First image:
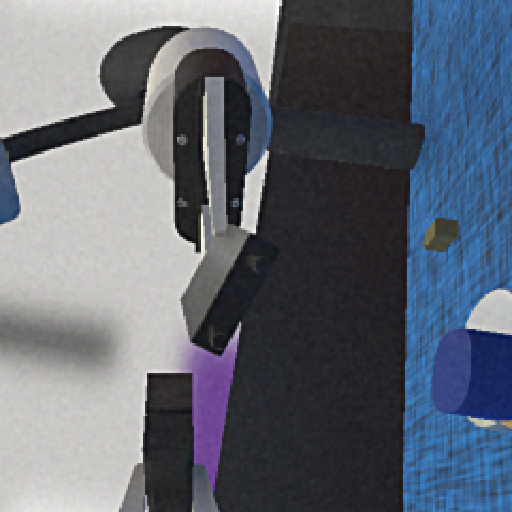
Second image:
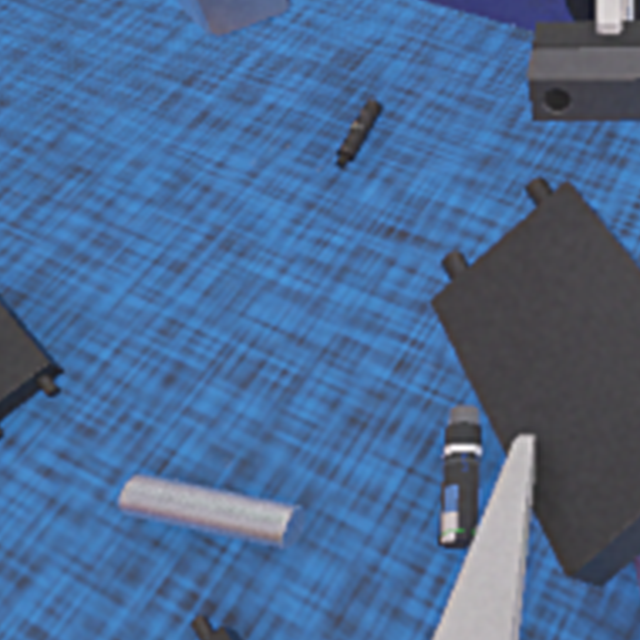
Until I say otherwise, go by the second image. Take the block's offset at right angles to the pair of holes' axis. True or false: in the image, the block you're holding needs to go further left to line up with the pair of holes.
False
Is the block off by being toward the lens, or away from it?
Away from the lens, 23 mm.
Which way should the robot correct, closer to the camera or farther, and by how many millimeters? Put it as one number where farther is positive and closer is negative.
-23 mm
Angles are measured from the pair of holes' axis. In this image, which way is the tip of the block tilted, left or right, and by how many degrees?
Left, 28 degrees
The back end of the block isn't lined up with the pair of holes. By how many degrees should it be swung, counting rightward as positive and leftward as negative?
-28°
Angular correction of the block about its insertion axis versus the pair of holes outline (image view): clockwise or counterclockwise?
clockwise
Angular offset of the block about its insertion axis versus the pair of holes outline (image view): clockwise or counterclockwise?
counterclockwise
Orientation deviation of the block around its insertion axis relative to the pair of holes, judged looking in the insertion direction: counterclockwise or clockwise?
counterclockwise
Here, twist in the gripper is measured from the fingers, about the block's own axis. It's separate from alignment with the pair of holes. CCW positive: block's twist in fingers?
+29°
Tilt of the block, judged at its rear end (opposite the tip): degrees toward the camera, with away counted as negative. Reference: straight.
9°
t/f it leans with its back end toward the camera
true
